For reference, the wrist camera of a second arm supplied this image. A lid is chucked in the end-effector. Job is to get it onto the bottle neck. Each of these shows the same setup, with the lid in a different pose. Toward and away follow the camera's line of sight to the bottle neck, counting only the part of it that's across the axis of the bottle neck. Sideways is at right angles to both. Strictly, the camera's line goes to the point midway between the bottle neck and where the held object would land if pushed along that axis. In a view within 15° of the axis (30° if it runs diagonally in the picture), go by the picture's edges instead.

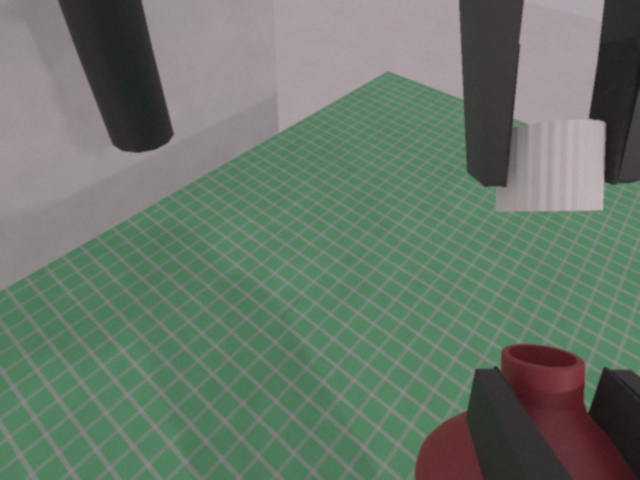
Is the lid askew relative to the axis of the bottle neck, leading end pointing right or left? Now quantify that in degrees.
0°
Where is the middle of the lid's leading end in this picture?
(546, 210)

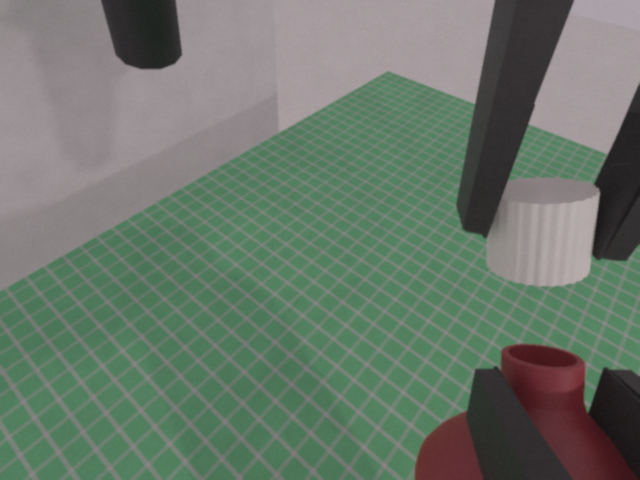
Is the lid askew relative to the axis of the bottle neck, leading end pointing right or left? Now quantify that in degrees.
Left, 2°
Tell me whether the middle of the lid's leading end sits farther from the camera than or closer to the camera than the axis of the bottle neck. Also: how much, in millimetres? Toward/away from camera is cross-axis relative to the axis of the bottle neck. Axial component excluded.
0 mm
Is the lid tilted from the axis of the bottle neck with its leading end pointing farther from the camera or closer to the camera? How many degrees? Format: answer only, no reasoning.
Farther, 18°
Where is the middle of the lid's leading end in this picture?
(535, 264)

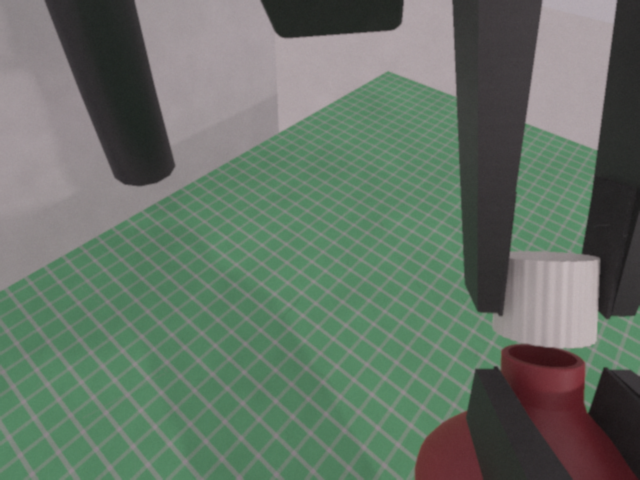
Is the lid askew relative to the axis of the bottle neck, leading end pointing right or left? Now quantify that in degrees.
0°
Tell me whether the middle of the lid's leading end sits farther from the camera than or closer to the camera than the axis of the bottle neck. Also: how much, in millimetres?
0 mm
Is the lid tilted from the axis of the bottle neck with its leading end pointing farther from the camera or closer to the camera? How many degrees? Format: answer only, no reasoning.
0°
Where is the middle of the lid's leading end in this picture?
(541, 332)

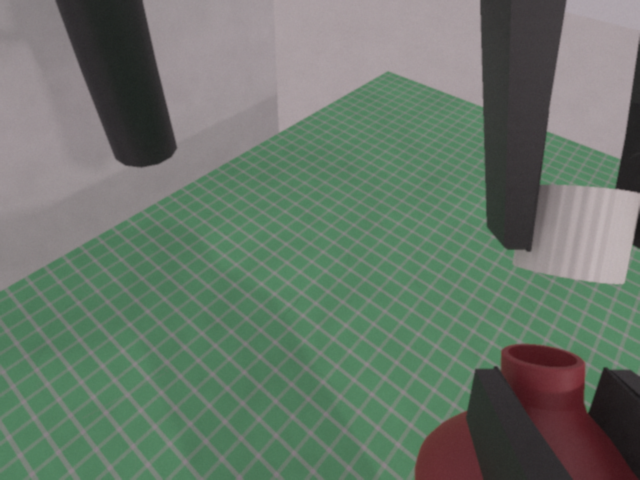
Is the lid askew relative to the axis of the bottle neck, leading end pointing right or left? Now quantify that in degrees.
Left, 7°
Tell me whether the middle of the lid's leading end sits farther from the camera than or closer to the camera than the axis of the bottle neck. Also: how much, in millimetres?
Closer, 3 mm
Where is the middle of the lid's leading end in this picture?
(564, 272)

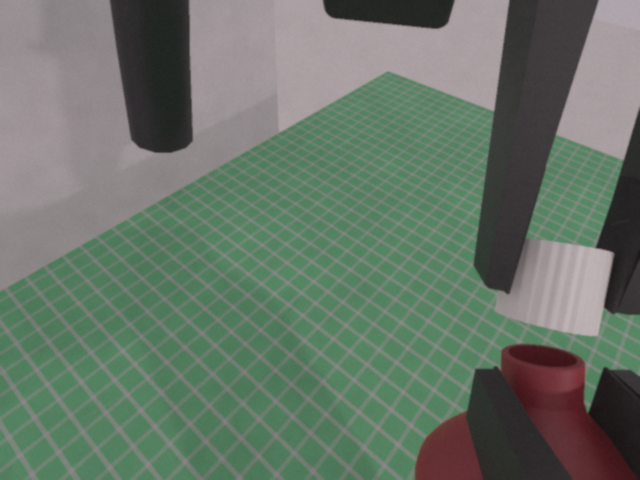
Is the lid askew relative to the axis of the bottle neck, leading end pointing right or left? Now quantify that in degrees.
Left, 8°
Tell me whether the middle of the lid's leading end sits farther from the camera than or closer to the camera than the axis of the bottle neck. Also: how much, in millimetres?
0 mm
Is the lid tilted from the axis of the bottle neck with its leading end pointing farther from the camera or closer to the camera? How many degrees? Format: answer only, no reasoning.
Closer, 8°
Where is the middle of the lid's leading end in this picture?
(543, 321)

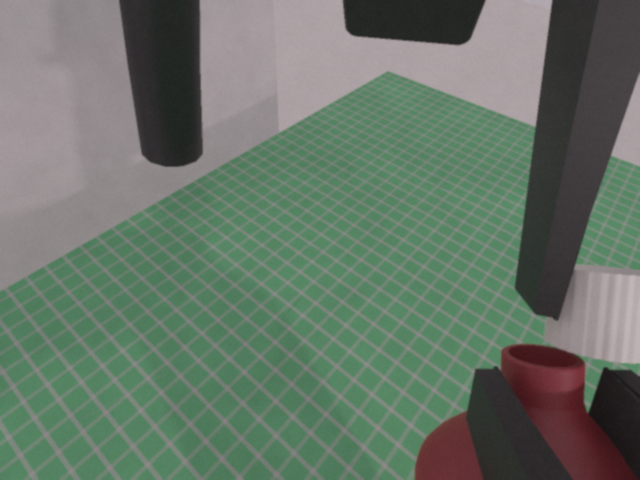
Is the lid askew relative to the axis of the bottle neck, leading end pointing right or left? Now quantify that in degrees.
Left, 3°
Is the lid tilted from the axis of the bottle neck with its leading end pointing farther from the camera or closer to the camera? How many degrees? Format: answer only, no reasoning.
Closer, 3°
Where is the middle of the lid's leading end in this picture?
(596, 346)

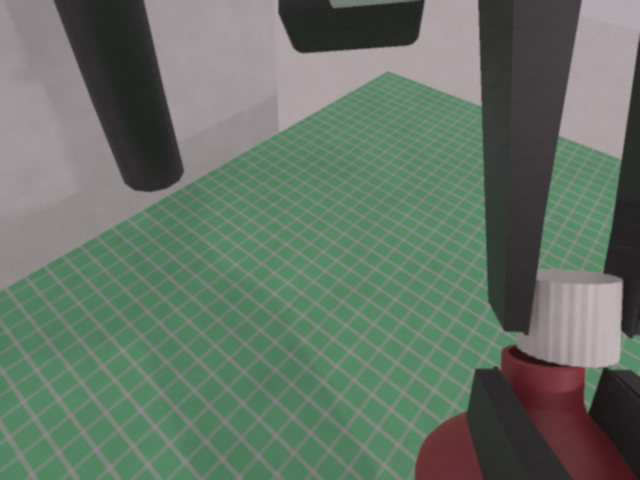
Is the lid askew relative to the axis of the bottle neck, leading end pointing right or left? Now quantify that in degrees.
0°
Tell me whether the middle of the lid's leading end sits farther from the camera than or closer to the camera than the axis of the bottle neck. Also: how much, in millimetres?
Farther, 7 mm
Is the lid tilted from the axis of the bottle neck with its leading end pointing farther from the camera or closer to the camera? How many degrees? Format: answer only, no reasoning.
Farther, 1°
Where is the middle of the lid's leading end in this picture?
(564, 349)

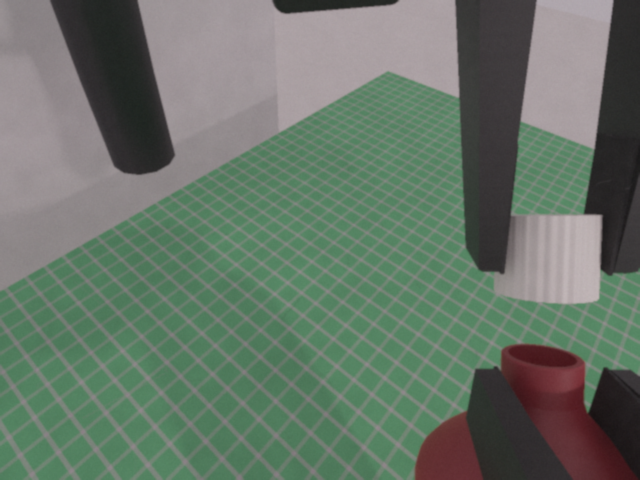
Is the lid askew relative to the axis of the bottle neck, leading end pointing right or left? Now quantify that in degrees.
0°
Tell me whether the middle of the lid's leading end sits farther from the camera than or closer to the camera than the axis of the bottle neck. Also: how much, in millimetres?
0 mm
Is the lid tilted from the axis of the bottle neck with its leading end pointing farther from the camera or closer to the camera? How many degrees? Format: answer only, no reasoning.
0°
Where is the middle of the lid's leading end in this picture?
(543, 293)
